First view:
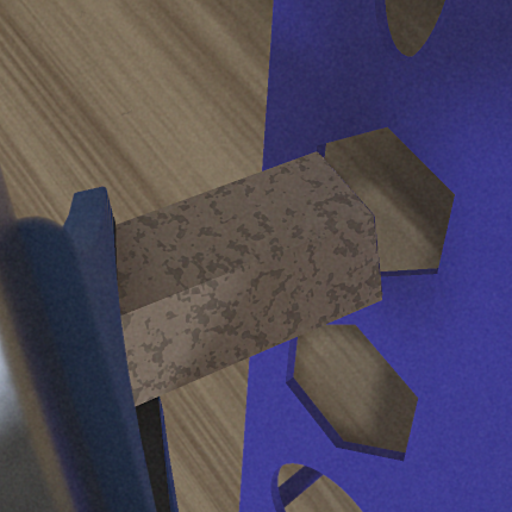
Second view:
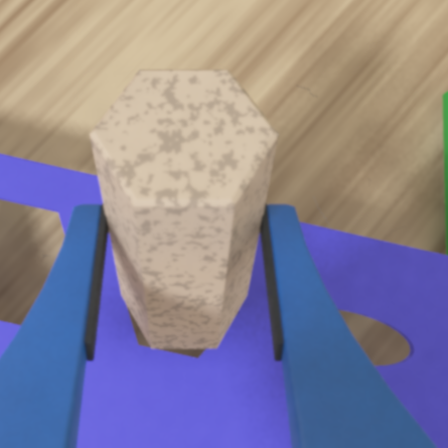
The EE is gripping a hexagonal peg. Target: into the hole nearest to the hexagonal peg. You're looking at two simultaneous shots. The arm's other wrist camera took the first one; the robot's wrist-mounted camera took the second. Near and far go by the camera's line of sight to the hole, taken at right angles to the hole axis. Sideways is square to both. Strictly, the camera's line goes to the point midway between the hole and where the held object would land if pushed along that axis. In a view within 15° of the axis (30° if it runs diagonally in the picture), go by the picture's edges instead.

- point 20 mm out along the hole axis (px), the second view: x=185, y=294
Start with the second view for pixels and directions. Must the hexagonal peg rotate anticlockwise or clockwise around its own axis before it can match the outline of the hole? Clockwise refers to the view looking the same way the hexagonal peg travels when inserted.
clockwise
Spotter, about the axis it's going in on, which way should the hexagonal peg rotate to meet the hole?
Clockwise
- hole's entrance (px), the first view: x=374, y=207
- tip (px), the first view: x=331, y=231
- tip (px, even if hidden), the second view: x=184, y=296
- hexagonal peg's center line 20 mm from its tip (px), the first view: x=224, y=273
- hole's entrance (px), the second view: x=180, y=298
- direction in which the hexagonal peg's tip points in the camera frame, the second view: [0.00, 0.51, 0.86]
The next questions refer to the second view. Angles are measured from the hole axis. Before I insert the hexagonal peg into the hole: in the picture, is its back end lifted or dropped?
Lifted
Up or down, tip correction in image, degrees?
Up 18.4°
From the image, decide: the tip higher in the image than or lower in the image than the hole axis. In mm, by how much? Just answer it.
0 mm
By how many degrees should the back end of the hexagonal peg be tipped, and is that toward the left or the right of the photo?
3.8°, toward the right.
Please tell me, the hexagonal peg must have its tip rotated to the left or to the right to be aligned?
To the left.
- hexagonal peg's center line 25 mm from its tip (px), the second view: x=184, y=250
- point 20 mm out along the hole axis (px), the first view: x=301, y=249
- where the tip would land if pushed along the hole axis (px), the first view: x=374, y=206
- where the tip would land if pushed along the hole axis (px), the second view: x=180, y=299
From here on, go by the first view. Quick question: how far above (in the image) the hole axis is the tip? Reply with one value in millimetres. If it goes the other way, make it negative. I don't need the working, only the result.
0
